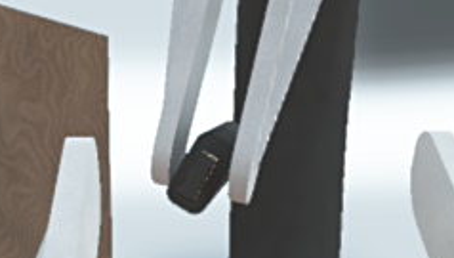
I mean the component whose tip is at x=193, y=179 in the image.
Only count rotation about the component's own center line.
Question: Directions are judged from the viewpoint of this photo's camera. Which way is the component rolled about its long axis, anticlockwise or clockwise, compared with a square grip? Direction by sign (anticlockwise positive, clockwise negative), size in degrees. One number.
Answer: -19.8
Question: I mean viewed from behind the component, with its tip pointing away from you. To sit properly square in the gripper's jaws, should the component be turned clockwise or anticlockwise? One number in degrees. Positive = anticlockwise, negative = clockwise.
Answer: -19.8
